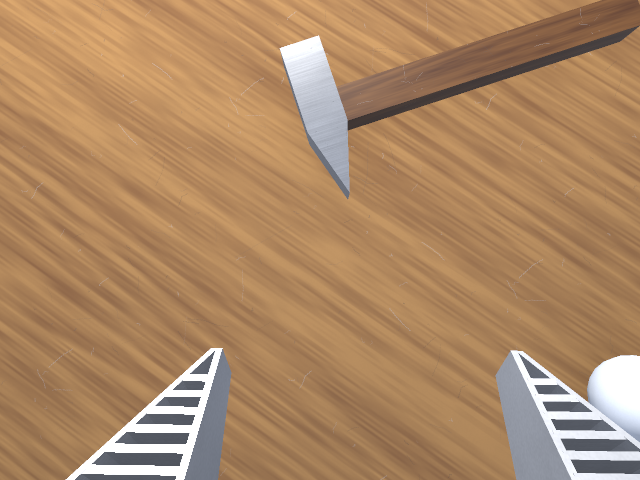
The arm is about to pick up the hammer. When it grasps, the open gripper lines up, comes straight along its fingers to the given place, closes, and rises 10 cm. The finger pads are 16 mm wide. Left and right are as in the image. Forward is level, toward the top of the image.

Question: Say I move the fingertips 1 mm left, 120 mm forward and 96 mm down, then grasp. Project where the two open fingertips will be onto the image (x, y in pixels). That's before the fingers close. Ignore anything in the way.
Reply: (271, 108) and (422, 106)

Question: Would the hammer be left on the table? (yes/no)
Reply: yes
